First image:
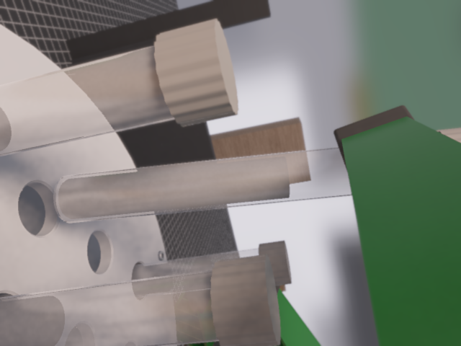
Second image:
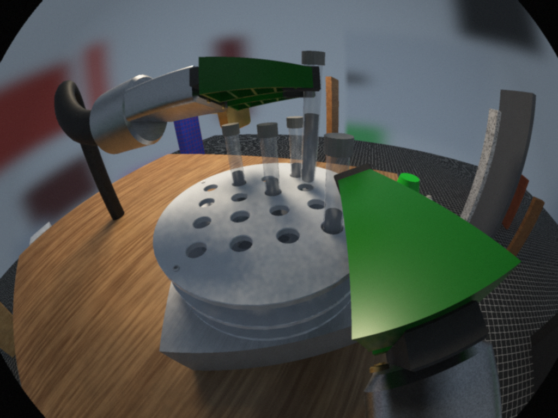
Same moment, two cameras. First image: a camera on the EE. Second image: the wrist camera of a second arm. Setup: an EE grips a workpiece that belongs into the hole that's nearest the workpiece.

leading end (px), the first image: (65, 199)
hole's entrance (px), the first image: (41, 208)
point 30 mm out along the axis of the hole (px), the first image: (139, 191)
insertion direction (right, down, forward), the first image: [-0.97, 0.17, 0.18]
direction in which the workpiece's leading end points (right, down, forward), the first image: [-0.99, 0.10, 0.05]
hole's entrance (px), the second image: (305, 187)
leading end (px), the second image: (307, 180)
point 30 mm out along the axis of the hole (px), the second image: (305, 157)
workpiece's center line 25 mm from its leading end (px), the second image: (309, 156)
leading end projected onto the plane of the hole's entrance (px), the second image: (307, 187)
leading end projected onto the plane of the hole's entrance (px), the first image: (43, 203)
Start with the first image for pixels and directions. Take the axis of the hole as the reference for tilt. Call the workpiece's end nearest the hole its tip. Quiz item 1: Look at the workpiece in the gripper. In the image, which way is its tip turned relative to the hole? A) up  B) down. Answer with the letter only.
A
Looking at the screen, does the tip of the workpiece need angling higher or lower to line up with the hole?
Lower
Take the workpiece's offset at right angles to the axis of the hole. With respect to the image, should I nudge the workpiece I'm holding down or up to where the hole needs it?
down
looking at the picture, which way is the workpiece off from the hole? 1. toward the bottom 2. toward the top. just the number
2
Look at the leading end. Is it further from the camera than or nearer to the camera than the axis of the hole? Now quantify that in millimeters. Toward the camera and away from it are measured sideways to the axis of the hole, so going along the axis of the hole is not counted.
1.5 mm further
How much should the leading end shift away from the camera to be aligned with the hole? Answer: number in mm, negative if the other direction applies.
-1.5
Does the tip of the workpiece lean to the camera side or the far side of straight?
It leans to the camera side, by 7°.
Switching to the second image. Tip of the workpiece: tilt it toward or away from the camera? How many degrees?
Toward, 8°
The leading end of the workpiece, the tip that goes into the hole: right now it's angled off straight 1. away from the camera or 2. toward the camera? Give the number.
1
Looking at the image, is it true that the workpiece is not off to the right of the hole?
No
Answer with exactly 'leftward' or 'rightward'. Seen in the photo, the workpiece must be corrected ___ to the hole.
leftward
